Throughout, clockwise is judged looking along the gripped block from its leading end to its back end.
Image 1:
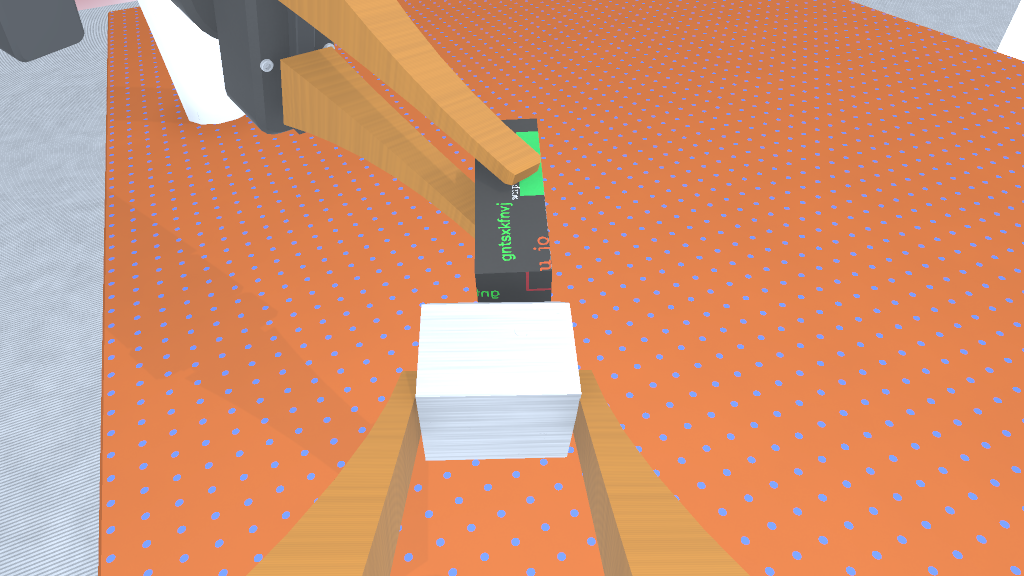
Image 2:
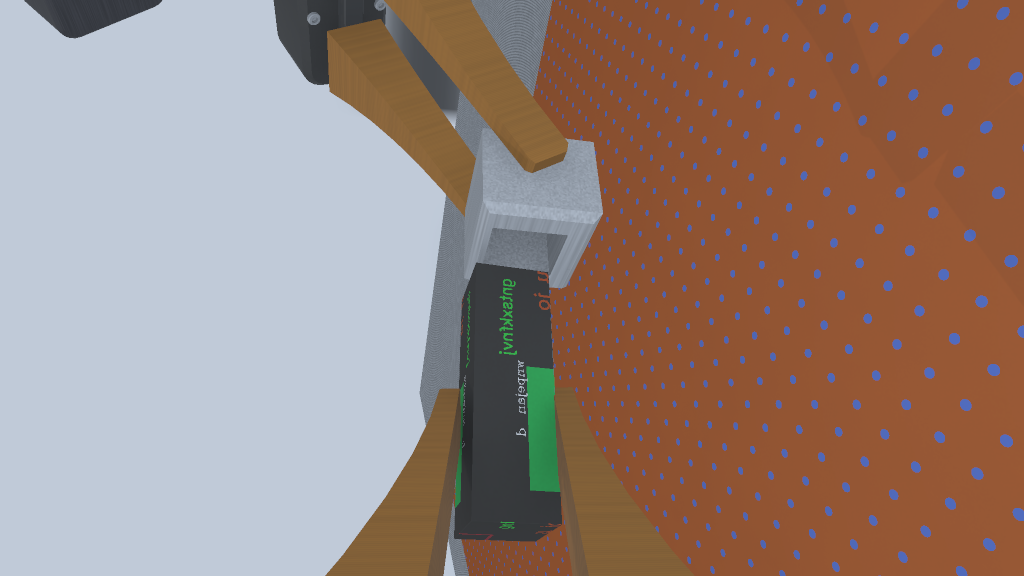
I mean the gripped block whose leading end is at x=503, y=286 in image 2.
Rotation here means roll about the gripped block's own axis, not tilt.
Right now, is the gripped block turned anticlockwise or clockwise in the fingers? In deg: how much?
anticlockwise, 15°

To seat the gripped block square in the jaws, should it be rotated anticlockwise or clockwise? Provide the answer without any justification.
clockwise
